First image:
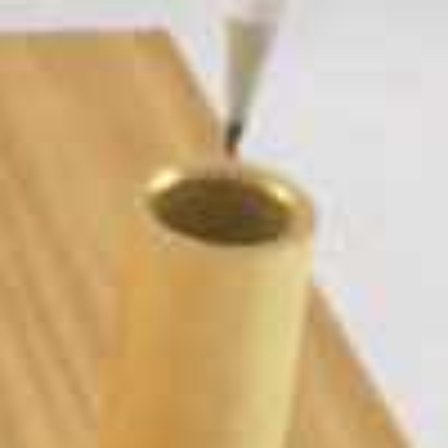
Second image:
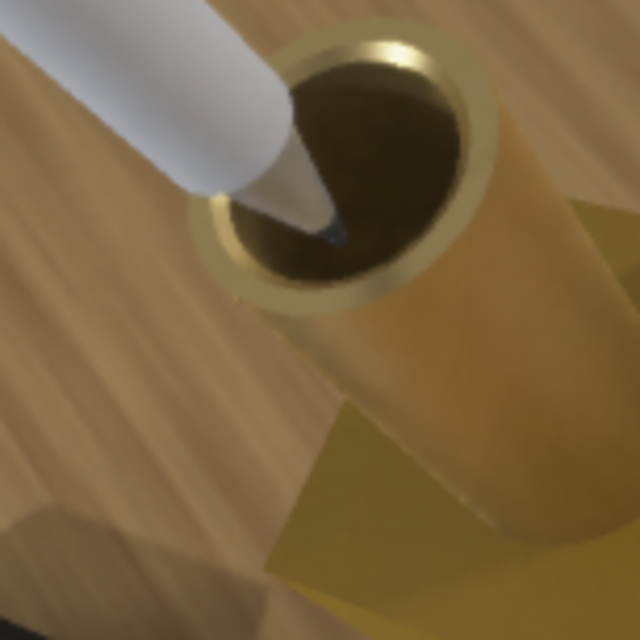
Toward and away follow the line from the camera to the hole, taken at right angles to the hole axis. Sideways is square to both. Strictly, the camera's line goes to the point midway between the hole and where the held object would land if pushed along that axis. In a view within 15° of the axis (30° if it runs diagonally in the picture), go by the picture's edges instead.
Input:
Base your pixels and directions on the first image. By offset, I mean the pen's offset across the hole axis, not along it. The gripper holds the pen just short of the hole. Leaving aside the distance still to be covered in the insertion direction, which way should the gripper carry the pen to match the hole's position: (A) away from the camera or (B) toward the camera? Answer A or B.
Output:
B
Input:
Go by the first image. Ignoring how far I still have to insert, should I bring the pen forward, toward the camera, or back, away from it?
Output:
I should bring it forward.
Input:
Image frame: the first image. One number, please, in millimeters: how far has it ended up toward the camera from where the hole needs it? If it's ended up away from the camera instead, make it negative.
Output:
-7 mm
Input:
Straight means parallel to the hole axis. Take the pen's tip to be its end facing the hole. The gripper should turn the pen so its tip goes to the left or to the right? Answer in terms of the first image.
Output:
So the tip goes to the right.
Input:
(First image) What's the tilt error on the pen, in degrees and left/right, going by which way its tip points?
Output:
2.1° left
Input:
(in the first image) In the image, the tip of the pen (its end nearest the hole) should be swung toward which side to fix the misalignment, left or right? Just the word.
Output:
right
